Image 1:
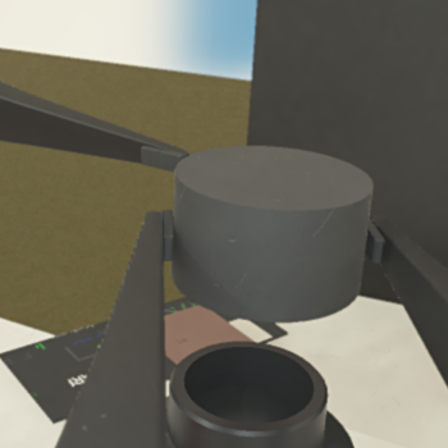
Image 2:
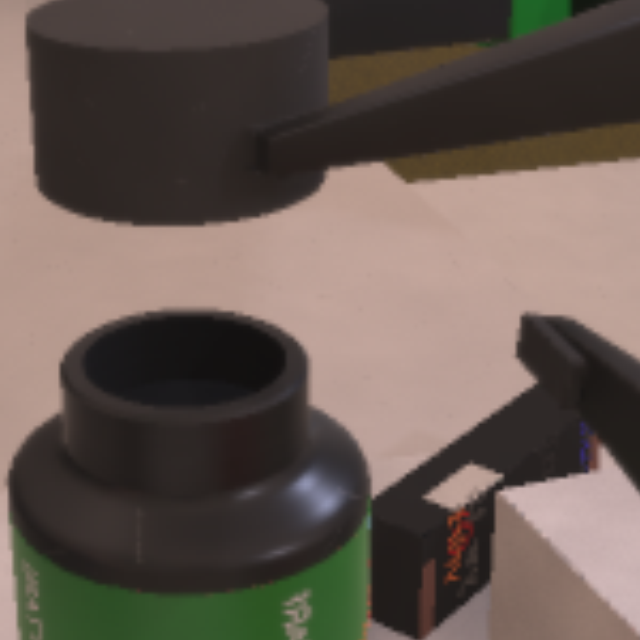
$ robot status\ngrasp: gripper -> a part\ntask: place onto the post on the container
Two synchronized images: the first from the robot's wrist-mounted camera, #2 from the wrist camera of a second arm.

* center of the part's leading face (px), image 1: (265, 275)
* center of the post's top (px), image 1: (249, 381)
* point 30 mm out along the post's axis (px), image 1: (258, 264)
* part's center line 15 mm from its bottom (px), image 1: (270, 211)
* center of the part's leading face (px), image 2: (180, 174)
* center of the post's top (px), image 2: (184, 358)
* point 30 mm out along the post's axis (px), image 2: (178, 166)
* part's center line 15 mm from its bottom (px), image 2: (177, 72)
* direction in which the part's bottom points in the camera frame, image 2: [0.04, 0.93, 0.35]
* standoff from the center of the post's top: 28.0 mm
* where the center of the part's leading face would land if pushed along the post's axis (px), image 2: (186, 352)
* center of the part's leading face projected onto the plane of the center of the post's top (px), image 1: (256, 385)
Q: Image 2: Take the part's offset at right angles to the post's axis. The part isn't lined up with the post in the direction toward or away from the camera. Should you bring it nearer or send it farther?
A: Nearer
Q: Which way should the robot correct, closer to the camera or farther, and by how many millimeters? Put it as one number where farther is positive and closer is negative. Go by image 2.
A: -2.1 mm
